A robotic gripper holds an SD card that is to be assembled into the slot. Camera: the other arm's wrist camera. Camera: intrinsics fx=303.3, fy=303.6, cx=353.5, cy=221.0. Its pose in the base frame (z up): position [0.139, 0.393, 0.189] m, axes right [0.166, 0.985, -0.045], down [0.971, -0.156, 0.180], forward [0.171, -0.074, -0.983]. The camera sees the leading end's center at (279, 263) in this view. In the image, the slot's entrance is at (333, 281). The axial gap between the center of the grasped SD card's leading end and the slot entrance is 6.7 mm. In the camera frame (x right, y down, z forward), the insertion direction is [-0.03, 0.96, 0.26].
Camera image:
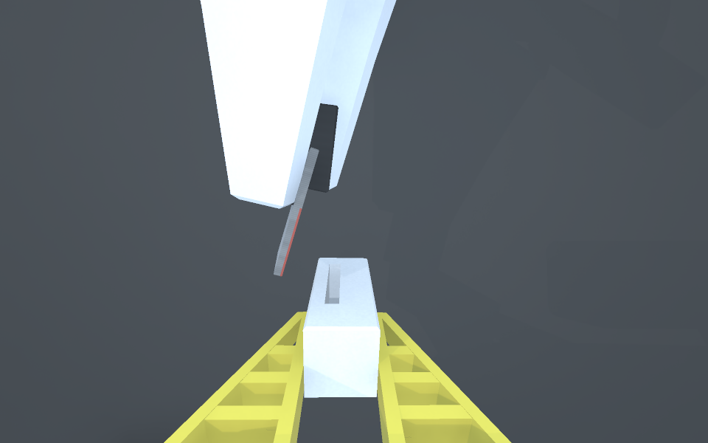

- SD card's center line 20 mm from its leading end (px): (299, 194)
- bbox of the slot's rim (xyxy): [324, 263, 340, 303]
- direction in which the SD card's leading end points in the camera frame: [-0.29, 0.95, 0.06]
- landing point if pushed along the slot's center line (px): (280, 284)
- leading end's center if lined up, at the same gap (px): (333, 260)
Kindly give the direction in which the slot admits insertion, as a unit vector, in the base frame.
[0.98, -0.20, -0.08]
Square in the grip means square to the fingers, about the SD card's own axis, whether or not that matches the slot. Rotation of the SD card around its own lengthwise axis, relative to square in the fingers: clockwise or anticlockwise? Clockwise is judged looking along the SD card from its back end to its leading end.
anticlockwise
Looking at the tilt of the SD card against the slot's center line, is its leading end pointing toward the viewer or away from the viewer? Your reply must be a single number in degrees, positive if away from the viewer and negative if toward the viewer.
-9
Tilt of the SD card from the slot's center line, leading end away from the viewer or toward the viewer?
toward
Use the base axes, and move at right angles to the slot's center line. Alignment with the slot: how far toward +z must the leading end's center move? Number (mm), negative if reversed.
-4
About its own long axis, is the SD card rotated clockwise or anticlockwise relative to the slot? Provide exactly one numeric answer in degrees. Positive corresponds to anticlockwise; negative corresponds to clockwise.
9
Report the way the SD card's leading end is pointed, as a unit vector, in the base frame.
[0.89, -0.44, 0.12]
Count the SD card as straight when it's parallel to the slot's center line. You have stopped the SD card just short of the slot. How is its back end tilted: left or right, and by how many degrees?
Right, 17°
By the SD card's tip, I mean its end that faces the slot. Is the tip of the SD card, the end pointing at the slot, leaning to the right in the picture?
No
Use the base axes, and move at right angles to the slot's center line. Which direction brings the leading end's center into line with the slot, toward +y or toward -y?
+y
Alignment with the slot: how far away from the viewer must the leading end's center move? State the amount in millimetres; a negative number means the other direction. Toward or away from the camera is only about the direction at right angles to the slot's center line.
1
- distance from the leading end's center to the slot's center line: 15 mm
